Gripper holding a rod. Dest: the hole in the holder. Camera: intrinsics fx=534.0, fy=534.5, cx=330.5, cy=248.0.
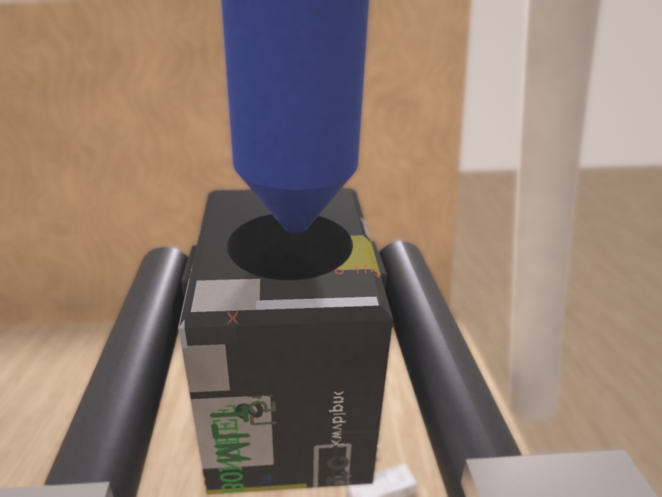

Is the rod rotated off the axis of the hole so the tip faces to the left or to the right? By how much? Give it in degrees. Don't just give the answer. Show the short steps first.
Tip at (295,226)
30 mm back along its center line: (295,98)
If it were straight, that would be at (295,98)
The difference has a component of 0.7 px to the right
At about 4.97 px/mm, that's 0.7 / 4.97 = 0.1 mm
Its tail end leans asin(0.1 / 30) = 0° that way
Answer: 0°

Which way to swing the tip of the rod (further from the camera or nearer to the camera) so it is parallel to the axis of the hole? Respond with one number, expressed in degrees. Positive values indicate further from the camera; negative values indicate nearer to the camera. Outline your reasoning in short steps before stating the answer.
Tip at (295,226)
30 mm back along its center line: (295,98)
If it were straight, that would be at (295,98)
The difference has a component of 0.2 px further from the camera
At about 1.55 px/mm, that's 0.2 / 1.55 = 0.1 mm
Its tail end leans asin(0.1 / 30) = 0° that way
Answer: 0

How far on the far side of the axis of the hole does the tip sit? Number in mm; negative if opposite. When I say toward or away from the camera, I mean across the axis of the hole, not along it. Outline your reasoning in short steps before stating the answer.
Tip at (295,226), hole at (290,243)
Gap along the axis ≈ 0.2 mm
Pushed straight in, it lands at (295,227)
Its miss has a component of 15.9 px further from the camera
Scale that way ≈ 2.32 px/mm
Offset = 15.9 / 2.32 = 6.9 mm
Answer: 6.9

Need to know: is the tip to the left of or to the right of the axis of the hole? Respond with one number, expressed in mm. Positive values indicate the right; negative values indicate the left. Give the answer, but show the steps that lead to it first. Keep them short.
Tip at (295,226), hole at (290,243)
Gap along the axis ≈ 0.2 mm
Pushed straight in, it lands at (295,227)
Its miss has a component of 5.6 px to the right
Scale that way ≈ 4.42 px/mm
Offset = 5.6 / 4.42 = 1.3 mm
Answer: 1.3
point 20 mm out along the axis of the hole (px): (289,159)
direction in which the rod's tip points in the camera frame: [-0.03, 0.84, 0.54]
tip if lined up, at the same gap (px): (290,242)
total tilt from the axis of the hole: 0°
